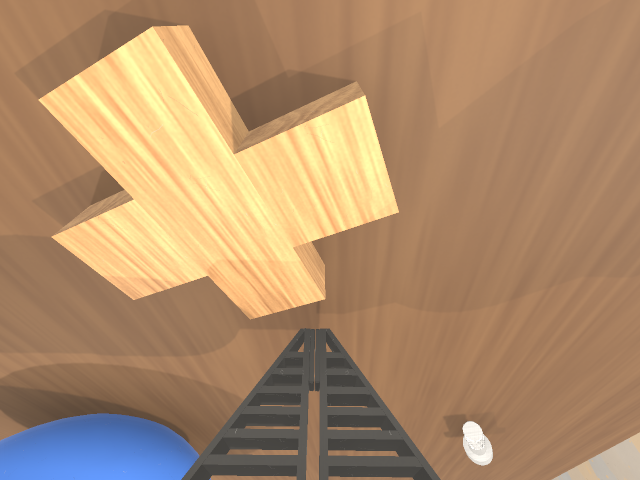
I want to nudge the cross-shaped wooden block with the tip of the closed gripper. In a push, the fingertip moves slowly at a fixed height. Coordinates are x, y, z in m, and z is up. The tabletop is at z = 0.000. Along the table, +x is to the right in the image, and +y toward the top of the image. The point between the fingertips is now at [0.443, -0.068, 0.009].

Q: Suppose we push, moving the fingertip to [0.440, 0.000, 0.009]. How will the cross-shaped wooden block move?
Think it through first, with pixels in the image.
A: The push goes from [315, 333] to [301, 184].
In the image, it goes mostly up.
The center of mass is at [226, 208].
The push's line passes right of the center of mass.
Pushing up, right of the center of mass, turns it counterclockwise.
Answer: It slides, and turns counterclockwise by about 30° (seen from above).
